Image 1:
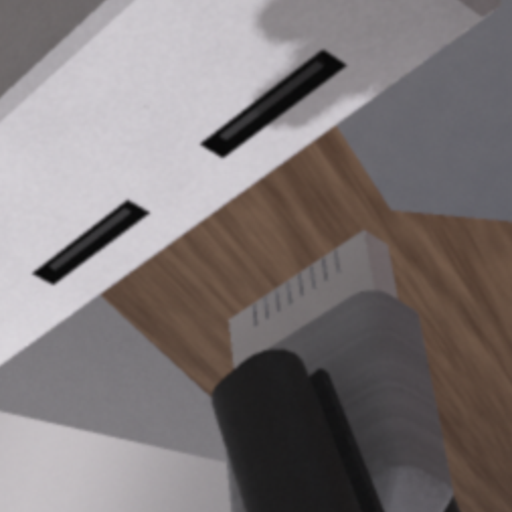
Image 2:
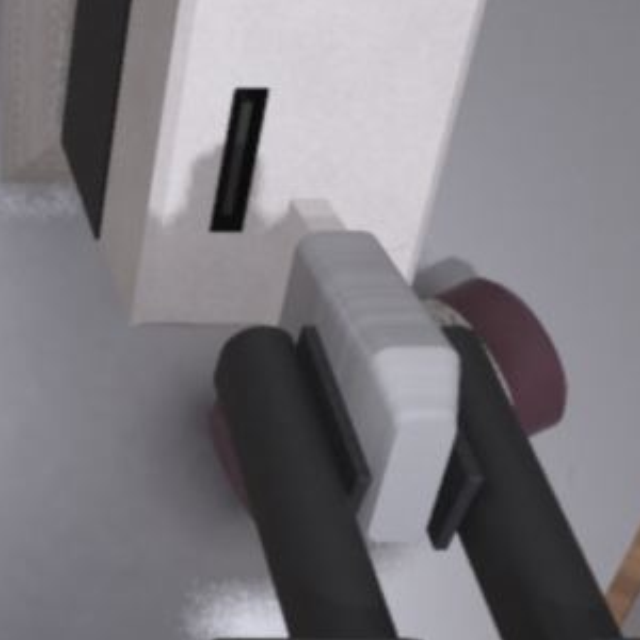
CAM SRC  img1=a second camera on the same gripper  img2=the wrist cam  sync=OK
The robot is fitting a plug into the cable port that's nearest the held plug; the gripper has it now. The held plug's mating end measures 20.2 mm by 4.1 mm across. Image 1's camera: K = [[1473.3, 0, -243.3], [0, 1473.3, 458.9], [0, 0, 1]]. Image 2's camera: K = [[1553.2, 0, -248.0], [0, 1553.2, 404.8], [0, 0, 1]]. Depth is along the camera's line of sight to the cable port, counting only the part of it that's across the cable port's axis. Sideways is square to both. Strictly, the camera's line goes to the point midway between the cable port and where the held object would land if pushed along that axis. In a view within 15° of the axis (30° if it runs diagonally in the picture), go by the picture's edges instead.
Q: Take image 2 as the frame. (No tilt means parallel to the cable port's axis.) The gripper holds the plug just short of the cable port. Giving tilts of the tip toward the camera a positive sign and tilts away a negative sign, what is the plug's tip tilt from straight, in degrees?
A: +2.1°

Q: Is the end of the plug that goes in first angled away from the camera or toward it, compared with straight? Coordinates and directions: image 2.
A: toward

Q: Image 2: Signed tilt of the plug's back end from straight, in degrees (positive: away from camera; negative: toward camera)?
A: +2.1°

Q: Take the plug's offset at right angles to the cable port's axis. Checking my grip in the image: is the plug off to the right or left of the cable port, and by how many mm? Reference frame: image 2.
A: Left, 1.2 mm

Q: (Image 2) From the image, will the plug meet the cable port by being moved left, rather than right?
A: No

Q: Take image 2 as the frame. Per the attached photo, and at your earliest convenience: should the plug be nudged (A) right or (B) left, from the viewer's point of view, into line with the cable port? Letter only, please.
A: A
